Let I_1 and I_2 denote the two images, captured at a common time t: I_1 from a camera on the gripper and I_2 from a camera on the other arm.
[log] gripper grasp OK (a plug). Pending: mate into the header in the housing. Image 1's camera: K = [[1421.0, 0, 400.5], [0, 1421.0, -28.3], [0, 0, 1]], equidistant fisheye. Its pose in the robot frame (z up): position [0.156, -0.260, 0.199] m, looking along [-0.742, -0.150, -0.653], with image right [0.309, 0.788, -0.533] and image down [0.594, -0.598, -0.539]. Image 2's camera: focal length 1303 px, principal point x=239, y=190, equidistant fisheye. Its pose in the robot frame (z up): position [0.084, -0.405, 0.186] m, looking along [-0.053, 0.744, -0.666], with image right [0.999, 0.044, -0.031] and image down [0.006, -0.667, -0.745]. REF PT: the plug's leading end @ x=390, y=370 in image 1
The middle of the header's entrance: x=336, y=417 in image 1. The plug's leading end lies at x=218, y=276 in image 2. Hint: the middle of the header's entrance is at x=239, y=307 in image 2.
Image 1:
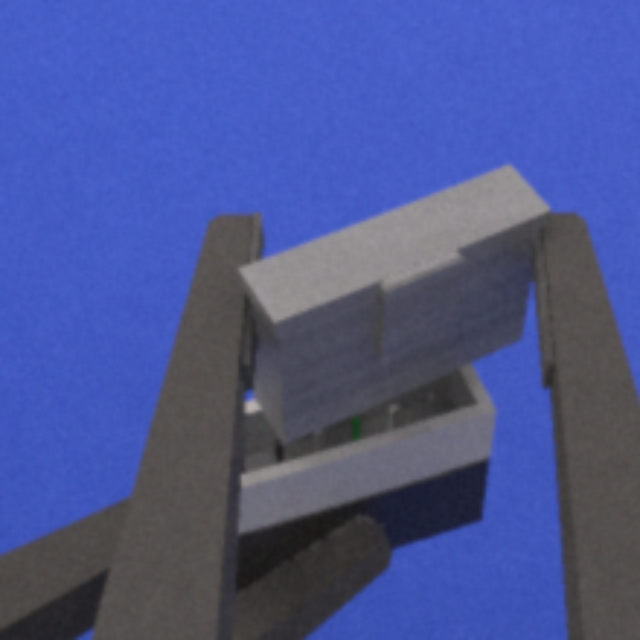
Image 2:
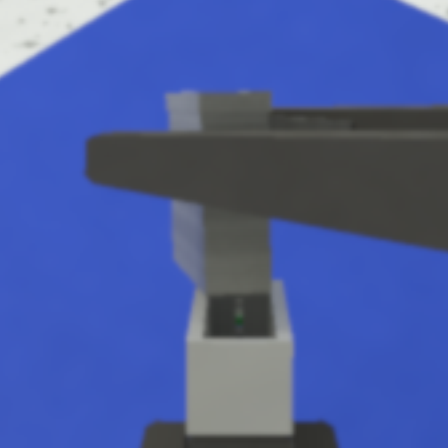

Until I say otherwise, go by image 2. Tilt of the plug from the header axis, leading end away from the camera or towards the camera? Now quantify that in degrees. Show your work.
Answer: If it were straight, the plug would be seen about 79° from end-on
It's seen about 82° from end-on
Its tail end leans 82 - 79 = 3° away from the camera, so its leading end points towards the camera
Answer: towards, 3 degrees
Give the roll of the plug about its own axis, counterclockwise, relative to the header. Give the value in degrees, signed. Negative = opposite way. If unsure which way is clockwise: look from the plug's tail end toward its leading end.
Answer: 9
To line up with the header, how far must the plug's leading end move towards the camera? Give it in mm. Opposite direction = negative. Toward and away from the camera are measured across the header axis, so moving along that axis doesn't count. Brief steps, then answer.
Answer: Image 2: leading end at x=218, y=276, header at x=239, y=307
Image 1: leading end at x=390, y=370, header at x=336, y=417
Let g be the gap along the axis, d the offset away from image 2's camera, and s the offset to the right in image 2
s ≈ -2.3 mm
In image 2 it looks 3.3 mm out along the axis: 0.98 g + 0.21 d = 3.3
In image 1 it looks 5.7 mm across the axis (right is positive): 0.95 d + 0.32 s = 5.7
Solving: g = 1.9 mm, d = 6.8 mm
Answer: 6.8
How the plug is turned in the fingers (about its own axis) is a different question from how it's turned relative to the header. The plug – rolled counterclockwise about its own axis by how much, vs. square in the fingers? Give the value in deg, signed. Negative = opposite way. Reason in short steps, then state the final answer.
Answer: Across its leading end, its midline runs from x=187, y=278 to x=248, y=275
Square in the fingers, that would run from x=189, y=275 to x=246, y=277
So it's rolled about 30° counterclockwise
Answer: 30
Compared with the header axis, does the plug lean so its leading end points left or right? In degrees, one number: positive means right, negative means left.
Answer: 1
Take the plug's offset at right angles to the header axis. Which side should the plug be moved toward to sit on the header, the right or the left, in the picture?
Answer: right
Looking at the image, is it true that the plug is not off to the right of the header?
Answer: Yes
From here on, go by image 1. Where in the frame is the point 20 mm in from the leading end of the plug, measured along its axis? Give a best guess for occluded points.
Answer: x=399, y=240
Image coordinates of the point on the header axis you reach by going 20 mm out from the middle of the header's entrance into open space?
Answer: x=332, y=297
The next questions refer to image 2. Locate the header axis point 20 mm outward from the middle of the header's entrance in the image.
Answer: x=239, y=115
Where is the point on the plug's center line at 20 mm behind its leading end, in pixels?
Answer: x=213, y=92
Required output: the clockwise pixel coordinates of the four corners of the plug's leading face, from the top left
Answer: x=173, y=261, x=228, y=259, x=272, y=294, x=205, y=297
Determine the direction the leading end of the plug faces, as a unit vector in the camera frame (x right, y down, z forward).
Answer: [0.02, 1.00, 0.08]
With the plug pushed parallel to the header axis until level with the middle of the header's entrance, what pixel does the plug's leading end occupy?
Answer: x=218, y=294
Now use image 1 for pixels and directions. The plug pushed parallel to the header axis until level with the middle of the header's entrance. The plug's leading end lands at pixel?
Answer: x=390, y=381
